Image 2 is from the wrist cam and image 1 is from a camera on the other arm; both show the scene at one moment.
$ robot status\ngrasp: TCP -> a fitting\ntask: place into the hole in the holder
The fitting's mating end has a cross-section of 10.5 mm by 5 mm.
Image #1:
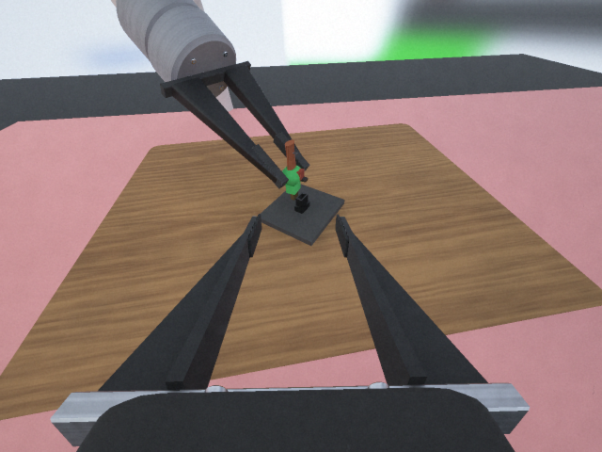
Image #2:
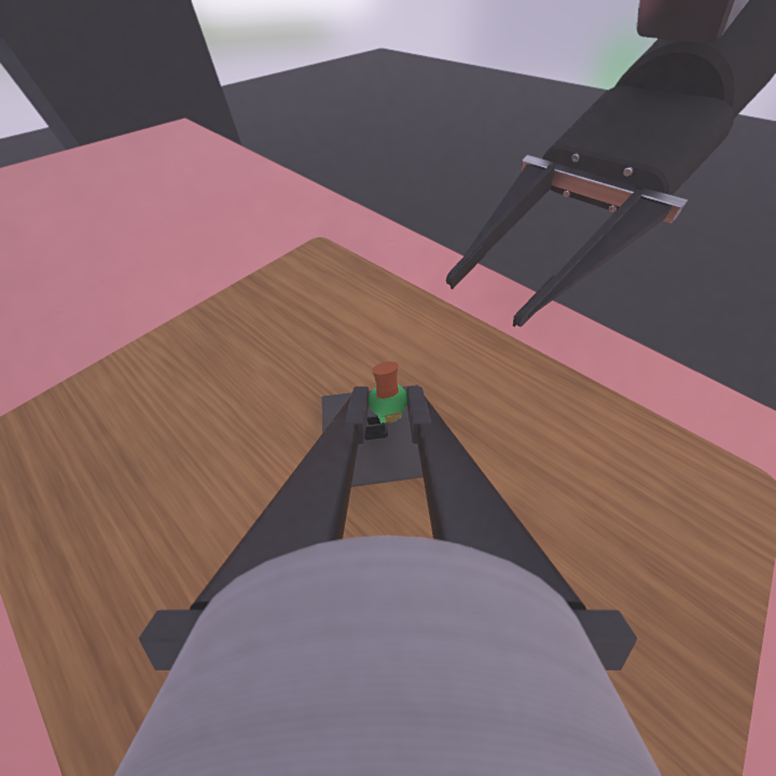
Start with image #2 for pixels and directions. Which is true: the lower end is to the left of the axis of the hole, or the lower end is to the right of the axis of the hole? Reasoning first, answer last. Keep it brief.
Lower end at [389, 419], hole at [374, 420]
Gap along the axis ≈ 3.9 mm
Pushed straight in, it lands at [389, 422]
Its miss has a component of 15.3 px right
Scale that way ≈ 1.44 px/mm
Offset = 15.3 / 1.44 = 10.6 mm
Final answer: Right
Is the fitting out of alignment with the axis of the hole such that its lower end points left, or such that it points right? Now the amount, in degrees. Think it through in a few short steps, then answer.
Lower end at [389, 419]
50 mm back along its center line: [386, 380]
If it were straight, that would be at [388, 377]
The difference has a component of 2.5 px left
At about 1.85 px/mm, that's 2.5 / 1.85 = 1.4 mm
Its upper end leans asin(1.4 / 50) = 2° that way, so its lower end points right
Final answer: 2° right
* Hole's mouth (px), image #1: [301, 196]
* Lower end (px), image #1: [294, 197]
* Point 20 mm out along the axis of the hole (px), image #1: [301, 181]
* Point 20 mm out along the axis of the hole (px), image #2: [372, 406]
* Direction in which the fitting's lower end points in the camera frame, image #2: [0.04, 0.52, 0.85]
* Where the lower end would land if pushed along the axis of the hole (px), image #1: [294, 200]
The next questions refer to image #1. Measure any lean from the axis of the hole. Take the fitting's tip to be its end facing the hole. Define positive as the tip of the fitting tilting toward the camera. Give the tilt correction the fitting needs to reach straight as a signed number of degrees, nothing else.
-2
